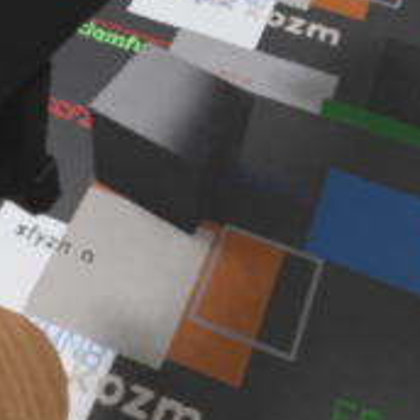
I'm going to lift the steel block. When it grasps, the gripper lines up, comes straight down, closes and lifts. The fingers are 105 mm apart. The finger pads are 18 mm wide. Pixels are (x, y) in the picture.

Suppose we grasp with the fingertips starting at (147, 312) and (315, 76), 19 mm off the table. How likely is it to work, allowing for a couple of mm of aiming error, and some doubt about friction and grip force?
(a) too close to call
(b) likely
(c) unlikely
a
